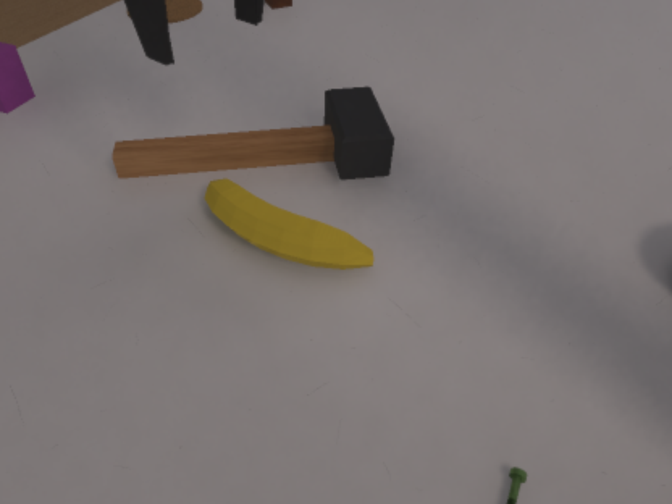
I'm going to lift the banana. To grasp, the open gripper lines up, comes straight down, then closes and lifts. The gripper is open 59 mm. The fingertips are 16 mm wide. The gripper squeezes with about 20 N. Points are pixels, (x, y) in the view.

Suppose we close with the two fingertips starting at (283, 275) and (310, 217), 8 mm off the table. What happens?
It's held firmly, and lifts cleanly.
